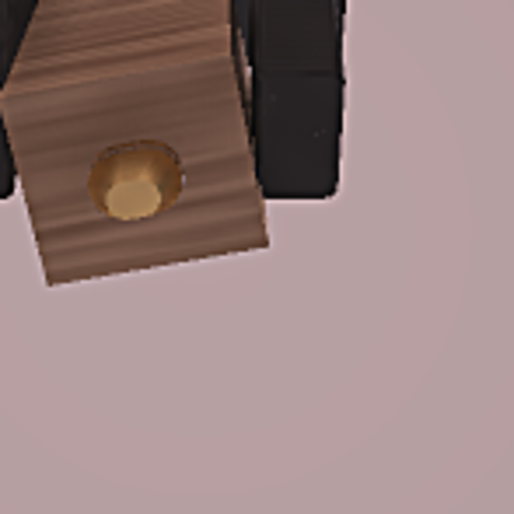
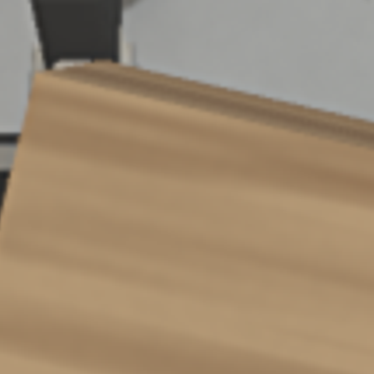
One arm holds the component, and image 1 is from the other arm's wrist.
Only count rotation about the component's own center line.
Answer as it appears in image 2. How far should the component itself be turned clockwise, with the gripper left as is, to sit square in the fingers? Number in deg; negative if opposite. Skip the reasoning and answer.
-11
